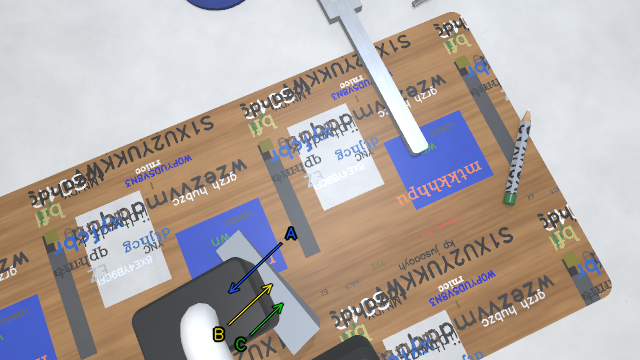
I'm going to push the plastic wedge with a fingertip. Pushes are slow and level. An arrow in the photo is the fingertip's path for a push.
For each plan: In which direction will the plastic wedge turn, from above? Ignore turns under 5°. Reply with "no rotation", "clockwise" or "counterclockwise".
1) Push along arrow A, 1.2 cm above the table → counterclockwise
